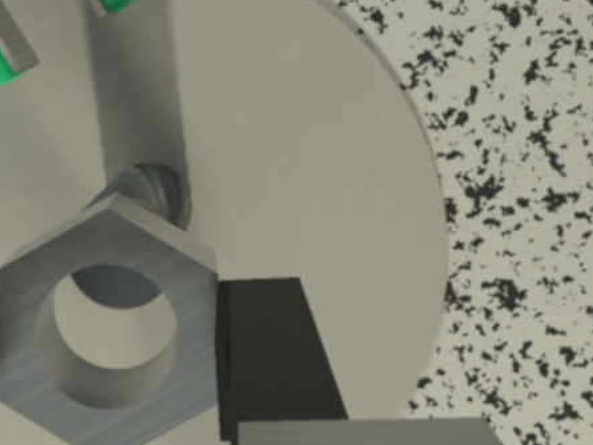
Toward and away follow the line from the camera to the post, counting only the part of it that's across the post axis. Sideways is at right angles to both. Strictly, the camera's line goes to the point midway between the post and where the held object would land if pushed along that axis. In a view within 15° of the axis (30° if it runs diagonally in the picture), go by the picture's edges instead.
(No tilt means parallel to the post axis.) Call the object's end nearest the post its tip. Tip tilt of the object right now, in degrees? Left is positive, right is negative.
+2°
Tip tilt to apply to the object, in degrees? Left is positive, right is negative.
-2°
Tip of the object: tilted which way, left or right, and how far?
2° to the left
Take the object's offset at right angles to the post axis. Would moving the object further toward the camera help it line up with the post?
Yes
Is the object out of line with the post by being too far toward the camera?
No
